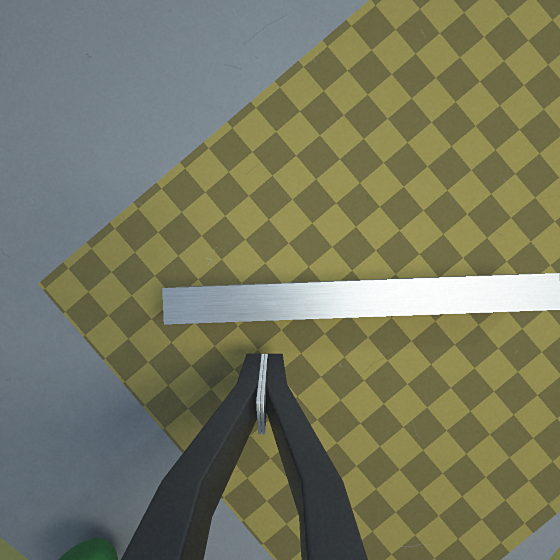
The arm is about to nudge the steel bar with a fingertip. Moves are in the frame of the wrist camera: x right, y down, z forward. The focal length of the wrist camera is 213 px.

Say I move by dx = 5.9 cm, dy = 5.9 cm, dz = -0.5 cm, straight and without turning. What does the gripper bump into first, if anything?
Nothing

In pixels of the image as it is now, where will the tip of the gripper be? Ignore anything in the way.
(361, 468)

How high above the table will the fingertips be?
1.9 cm
